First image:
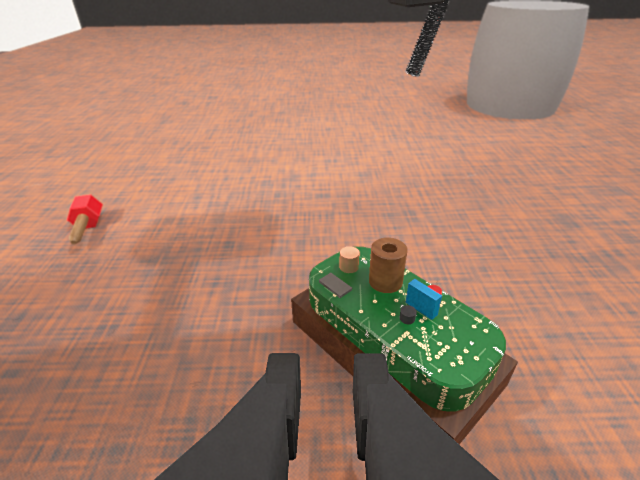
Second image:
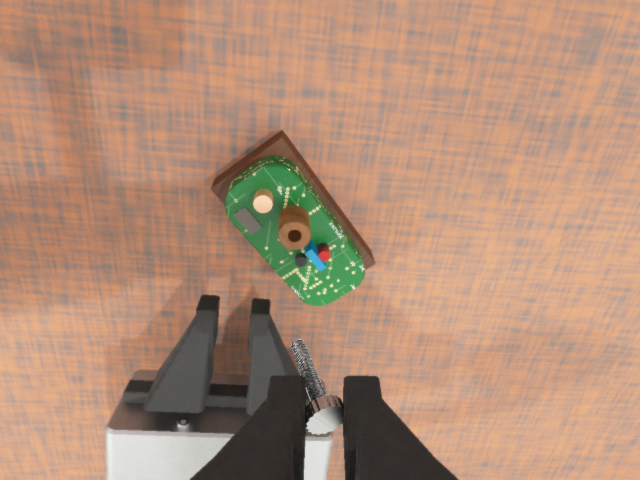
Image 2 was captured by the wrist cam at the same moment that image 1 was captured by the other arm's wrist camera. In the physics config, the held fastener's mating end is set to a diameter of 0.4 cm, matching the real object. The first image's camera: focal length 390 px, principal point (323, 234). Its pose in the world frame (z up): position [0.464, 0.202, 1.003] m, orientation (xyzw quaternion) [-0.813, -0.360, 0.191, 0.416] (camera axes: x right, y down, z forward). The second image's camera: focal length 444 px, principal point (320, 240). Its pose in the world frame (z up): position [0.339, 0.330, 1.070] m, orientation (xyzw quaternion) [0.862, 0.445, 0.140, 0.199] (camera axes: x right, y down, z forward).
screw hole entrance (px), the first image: (389, 247)
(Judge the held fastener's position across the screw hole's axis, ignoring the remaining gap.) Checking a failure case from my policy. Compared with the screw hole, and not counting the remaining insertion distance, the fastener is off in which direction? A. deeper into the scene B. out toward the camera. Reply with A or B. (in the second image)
A
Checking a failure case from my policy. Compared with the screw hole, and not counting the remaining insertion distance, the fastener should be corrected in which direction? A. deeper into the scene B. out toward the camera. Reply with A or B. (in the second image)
B
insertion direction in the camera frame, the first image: [0.01, 0.81, 0.58]
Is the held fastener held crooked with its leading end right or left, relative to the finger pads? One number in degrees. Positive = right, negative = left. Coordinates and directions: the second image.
-19
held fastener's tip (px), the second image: (297, 343)
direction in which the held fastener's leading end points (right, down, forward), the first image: [-0.26, 0.74, 0.62]
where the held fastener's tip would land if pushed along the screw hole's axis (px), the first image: (391, 252)
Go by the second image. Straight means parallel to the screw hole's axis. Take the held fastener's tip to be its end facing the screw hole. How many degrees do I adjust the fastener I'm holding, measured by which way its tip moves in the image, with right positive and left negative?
15°
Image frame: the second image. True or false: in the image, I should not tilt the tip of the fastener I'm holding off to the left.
True
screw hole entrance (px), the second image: (294, 236)
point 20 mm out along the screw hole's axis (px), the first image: (395, 195)
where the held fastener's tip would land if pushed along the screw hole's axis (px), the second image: (294, 243)
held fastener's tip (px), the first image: (412, 73)
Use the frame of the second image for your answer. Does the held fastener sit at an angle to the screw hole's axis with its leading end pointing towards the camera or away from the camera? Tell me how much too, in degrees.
towards, 6 degrees
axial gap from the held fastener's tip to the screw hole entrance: 56.0 mm
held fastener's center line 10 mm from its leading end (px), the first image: (429, 30)
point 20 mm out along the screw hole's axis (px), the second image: (295, 264)
